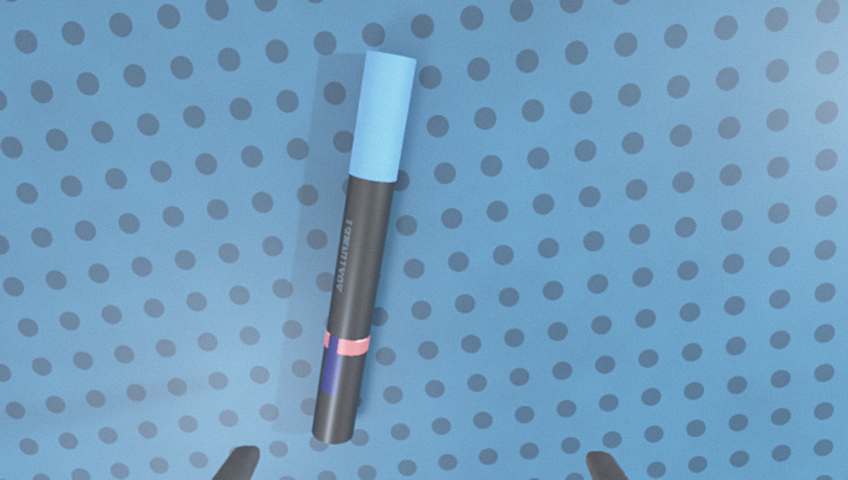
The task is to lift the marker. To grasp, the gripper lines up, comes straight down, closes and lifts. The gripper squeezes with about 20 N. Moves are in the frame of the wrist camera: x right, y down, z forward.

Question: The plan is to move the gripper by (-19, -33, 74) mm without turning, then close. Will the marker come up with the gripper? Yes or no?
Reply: Yes

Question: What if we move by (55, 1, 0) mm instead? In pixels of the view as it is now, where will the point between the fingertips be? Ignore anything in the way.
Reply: (650, 460)

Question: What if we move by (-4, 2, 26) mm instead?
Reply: (407, 427)
